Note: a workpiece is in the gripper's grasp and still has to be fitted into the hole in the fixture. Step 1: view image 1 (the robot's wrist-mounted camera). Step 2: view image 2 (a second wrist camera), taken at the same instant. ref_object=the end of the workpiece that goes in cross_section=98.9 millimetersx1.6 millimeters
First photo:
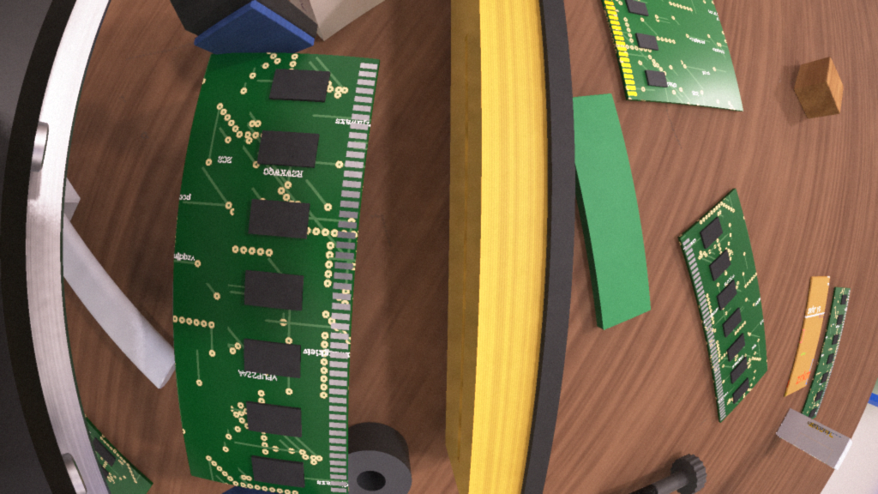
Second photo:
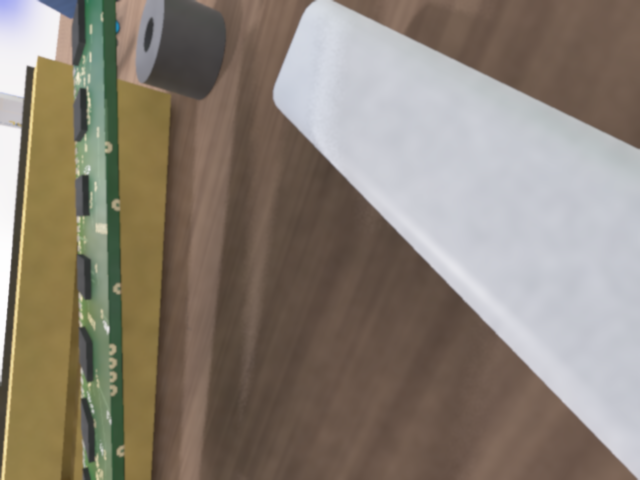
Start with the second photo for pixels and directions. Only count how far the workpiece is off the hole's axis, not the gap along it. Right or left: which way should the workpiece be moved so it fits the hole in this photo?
right

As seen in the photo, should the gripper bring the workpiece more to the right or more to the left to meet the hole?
It should bring it more to the right.

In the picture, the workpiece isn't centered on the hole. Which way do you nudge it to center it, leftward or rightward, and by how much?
Rightward, 2.9 mm

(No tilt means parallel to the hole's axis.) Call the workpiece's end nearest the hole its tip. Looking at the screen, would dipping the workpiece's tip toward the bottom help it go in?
Yes

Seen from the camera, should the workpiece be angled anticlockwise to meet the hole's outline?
No

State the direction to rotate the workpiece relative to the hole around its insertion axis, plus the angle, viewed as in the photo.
clockwise, 5°

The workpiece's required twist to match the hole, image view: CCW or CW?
CW

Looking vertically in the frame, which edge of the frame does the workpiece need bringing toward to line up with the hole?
The bottom edge

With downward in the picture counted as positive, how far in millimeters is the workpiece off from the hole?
-5.8 mm

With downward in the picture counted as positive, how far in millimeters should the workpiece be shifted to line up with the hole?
+5.8 mm

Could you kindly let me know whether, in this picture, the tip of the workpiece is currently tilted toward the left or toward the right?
The tip is tilted toward the right.

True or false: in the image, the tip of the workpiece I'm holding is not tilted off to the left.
True
